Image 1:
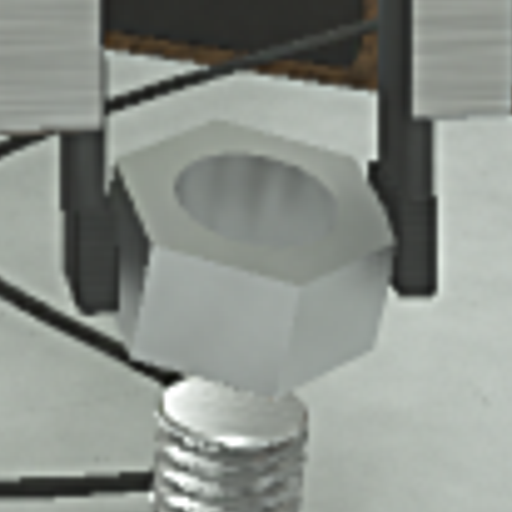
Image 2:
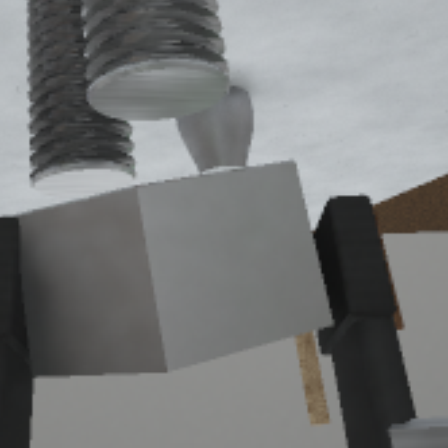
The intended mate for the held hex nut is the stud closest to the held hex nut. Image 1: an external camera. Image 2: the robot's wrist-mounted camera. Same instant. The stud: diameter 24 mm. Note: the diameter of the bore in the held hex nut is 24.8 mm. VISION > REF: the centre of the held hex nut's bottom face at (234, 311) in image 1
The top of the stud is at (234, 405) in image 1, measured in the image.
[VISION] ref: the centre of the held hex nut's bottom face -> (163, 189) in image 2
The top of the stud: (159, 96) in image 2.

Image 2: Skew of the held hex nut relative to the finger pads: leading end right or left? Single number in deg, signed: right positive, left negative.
-7

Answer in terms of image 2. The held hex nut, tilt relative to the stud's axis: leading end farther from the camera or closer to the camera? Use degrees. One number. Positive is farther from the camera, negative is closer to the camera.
-11

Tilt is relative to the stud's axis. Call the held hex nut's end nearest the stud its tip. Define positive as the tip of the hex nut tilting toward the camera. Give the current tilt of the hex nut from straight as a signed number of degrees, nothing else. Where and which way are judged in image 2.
11

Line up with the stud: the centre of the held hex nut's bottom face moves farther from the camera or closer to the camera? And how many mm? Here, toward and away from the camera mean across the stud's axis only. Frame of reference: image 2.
farther, 1.4 mm

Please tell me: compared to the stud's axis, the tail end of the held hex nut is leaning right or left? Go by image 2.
right

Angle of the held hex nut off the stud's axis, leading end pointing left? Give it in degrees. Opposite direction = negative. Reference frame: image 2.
4
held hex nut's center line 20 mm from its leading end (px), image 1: (256, 201)
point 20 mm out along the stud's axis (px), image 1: (243, 286)
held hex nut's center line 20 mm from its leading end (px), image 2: (189, 332)
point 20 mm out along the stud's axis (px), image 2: (173, 222)
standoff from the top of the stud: 15.2 mm
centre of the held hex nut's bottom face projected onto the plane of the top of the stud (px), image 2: (153, 94)
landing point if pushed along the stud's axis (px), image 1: (227, 401)
